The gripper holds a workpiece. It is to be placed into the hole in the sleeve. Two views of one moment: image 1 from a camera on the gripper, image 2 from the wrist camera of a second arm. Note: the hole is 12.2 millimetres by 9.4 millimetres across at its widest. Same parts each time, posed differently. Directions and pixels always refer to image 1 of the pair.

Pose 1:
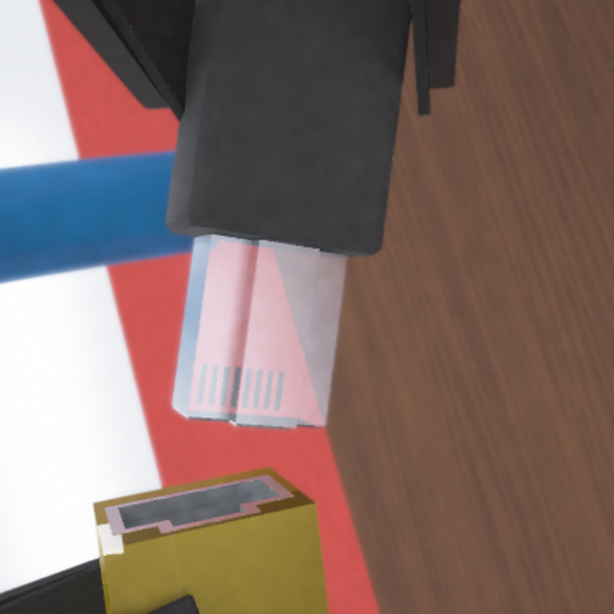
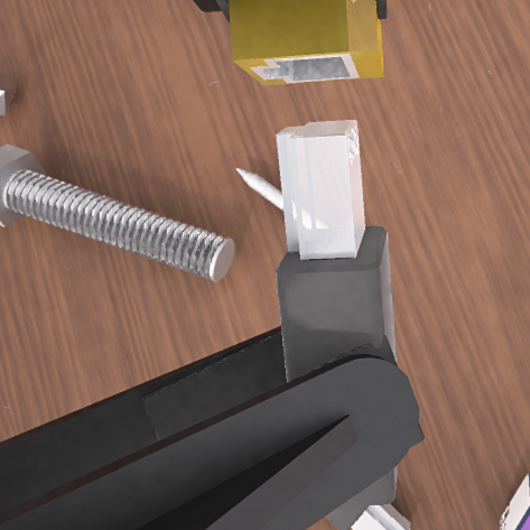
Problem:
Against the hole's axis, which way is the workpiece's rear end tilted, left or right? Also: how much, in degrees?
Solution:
14.3 deg right

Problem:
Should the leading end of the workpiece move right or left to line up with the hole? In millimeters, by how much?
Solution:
4.9 mm left

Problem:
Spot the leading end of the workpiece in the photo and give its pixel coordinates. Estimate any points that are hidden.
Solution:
[247, 418]

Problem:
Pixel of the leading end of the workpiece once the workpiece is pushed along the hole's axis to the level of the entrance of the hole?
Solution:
[256, 490]

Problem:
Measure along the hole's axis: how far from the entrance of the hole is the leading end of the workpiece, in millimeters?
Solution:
6.2 mm

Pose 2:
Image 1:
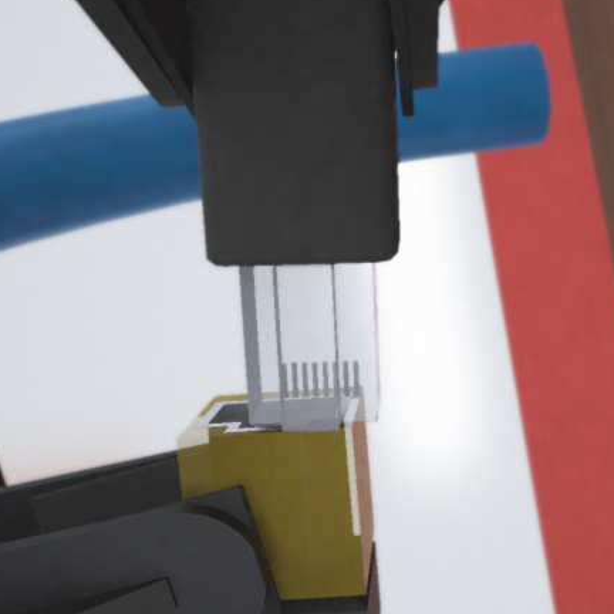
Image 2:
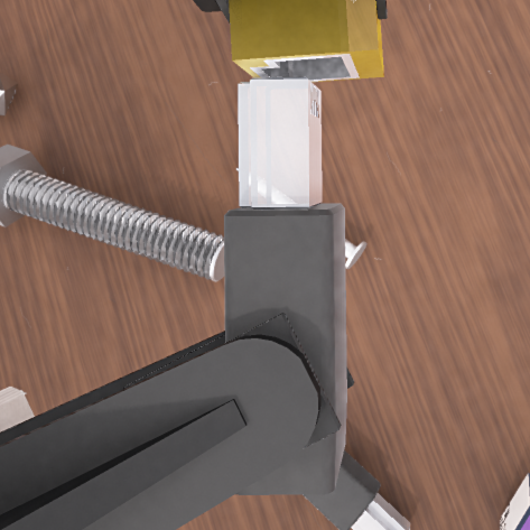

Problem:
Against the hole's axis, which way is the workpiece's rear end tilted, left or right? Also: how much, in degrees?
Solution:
1.9 deg right

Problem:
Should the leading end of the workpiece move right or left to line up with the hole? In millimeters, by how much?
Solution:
3.8 mm left

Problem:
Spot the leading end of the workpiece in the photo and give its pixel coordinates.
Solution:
[317, 412]

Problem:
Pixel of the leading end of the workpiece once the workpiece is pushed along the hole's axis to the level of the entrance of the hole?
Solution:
[318, 418]

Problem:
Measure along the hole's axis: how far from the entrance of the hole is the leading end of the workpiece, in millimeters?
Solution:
0.6 mm

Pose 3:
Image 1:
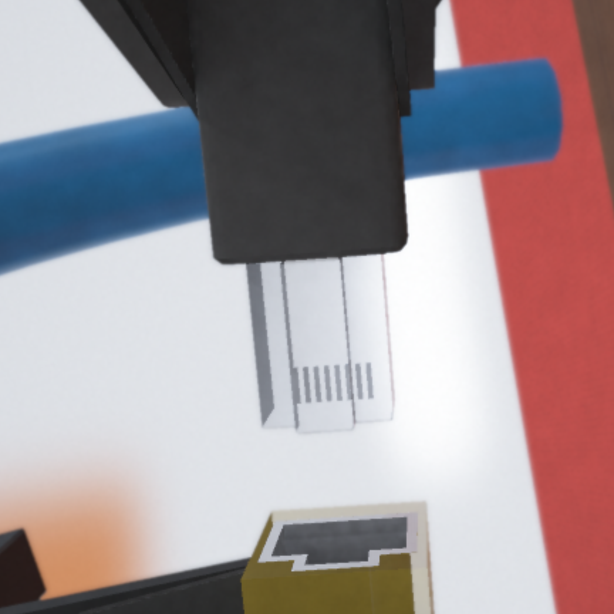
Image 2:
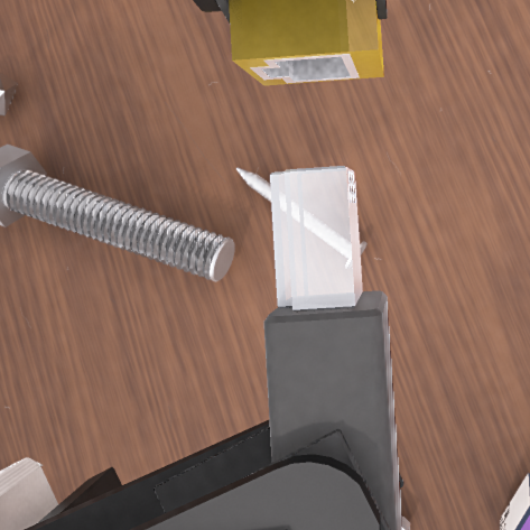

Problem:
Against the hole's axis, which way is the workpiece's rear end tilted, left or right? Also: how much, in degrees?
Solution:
0.0 deg

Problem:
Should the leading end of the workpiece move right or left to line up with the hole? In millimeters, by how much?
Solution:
0.0 mm

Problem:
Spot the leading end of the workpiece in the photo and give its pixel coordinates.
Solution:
[331, 415]

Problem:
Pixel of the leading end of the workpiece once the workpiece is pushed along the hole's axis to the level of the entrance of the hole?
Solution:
[342, 536]

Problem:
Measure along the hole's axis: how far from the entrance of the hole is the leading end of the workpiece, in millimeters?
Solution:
11.6 mm

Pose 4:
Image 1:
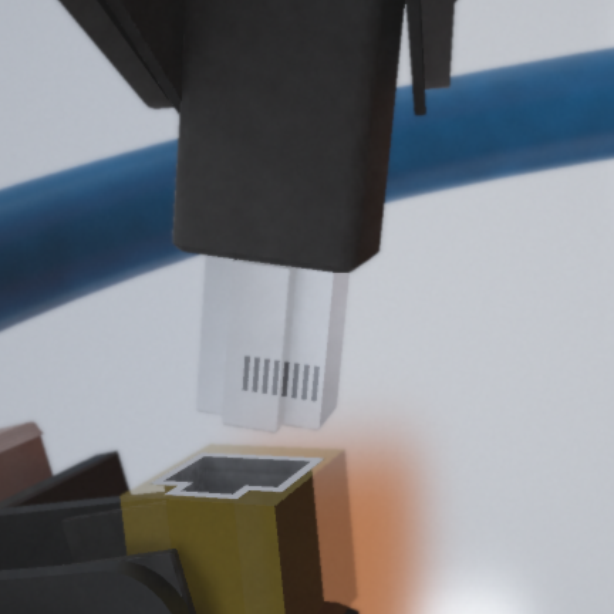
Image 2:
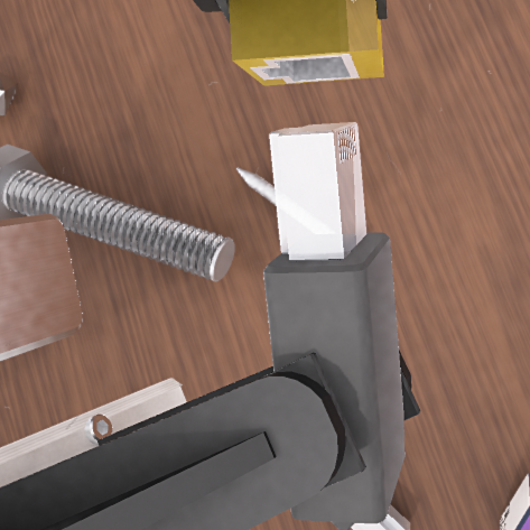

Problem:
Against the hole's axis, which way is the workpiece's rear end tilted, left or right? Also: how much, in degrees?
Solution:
9.4 deg right

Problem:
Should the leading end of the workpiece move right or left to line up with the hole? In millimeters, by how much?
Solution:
3.3 mm left

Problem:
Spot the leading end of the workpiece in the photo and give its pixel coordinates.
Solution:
[268, 411]

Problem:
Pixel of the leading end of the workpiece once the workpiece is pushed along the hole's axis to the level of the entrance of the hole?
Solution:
[274, 475]

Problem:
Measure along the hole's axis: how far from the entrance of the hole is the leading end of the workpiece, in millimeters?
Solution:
6.3 mm

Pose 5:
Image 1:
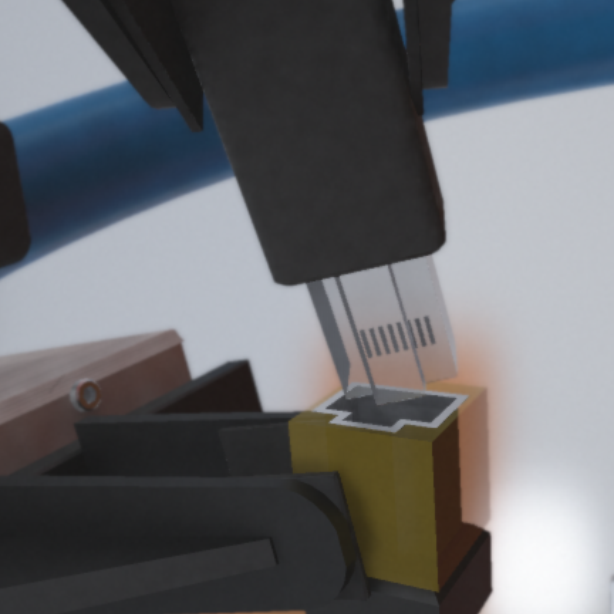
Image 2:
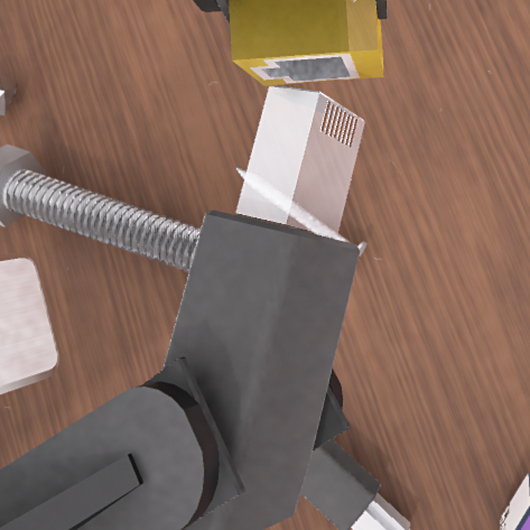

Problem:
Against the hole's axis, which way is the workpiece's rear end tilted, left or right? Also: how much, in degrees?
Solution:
12.1 deg left

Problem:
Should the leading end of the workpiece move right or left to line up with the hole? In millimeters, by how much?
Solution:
1.4 mm left

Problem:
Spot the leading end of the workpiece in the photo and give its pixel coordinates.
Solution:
[402, 371]

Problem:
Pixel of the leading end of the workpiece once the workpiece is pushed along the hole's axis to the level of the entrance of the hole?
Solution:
[404, 405]

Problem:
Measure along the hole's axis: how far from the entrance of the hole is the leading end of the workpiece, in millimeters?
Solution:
3.7 mm
